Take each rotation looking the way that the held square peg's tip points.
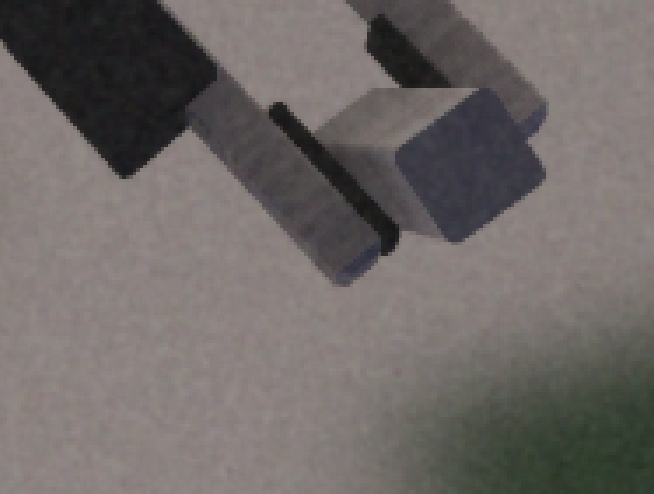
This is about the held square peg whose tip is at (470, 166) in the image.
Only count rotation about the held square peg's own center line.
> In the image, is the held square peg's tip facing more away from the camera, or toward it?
Toward
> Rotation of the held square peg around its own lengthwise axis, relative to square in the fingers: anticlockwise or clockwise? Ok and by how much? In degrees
4° anticlockwise
